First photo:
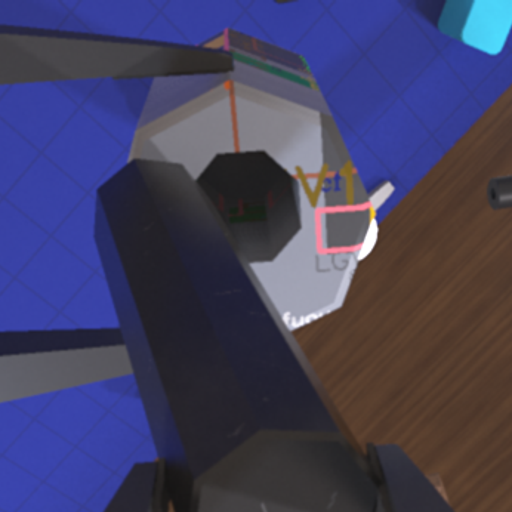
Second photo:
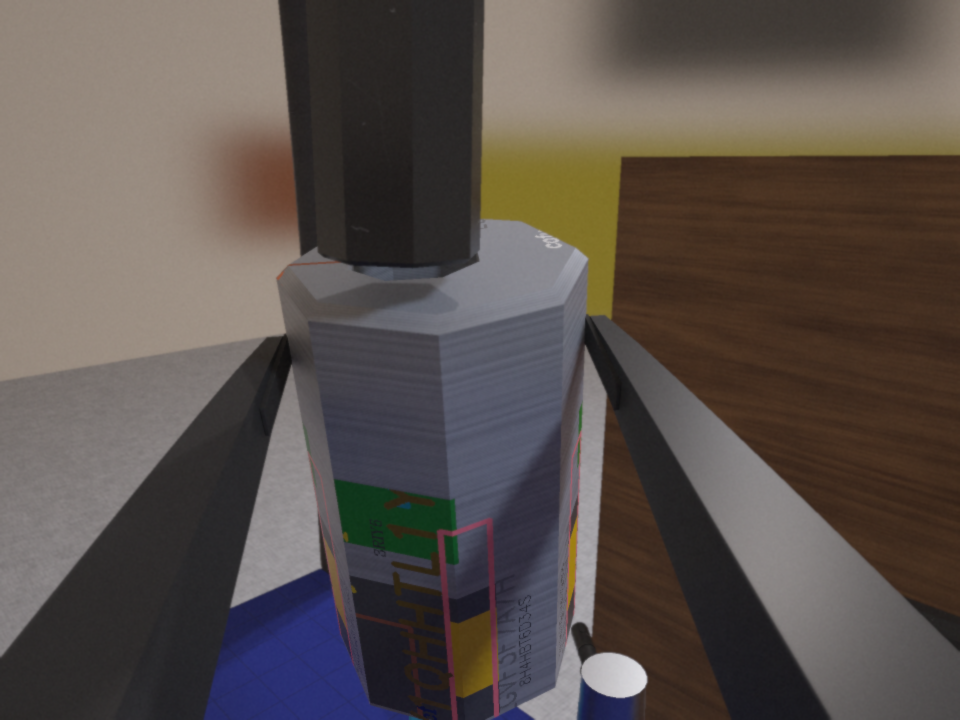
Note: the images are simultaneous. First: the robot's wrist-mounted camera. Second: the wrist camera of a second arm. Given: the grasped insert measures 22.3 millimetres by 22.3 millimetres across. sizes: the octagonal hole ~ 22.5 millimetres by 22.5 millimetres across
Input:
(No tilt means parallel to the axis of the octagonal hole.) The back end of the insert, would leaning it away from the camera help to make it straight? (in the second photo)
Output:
No
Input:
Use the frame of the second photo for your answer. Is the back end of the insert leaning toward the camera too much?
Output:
No
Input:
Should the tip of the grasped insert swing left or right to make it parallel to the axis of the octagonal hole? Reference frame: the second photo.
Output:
right
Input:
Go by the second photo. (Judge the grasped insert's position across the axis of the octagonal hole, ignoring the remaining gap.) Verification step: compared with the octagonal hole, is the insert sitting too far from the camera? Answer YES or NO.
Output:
NO
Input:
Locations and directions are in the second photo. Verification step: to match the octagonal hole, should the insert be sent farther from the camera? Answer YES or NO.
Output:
YES
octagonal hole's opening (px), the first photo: (245, 209)
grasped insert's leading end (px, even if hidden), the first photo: (152, 217)
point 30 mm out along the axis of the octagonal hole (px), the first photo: (248, 252)
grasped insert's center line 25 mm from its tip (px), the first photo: (171, 261)
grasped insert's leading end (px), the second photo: (401, 256)
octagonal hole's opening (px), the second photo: (414, 256)
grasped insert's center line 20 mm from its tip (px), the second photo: (399, 113)
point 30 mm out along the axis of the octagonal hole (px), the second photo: (399, 73)
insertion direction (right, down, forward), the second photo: [0.03, 0.88, 0.46]
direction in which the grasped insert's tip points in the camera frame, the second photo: [-0.02, 0.96, 0.29]
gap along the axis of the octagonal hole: 7 mm
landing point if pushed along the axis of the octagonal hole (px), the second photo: (404, 296)
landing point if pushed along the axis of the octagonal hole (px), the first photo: (154, 208)
